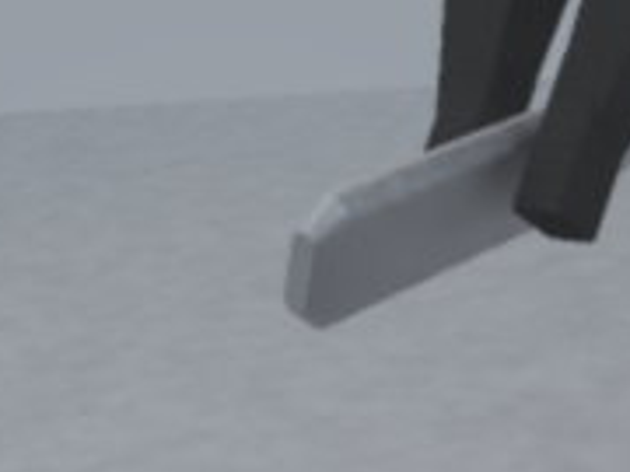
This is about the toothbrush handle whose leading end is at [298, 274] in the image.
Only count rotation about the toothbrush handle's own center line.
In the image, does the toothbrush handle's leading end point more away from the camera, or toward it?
Toward

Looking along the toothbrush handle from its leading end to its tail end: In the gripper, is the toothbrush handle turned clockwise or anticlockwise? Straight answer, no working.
Clockwise
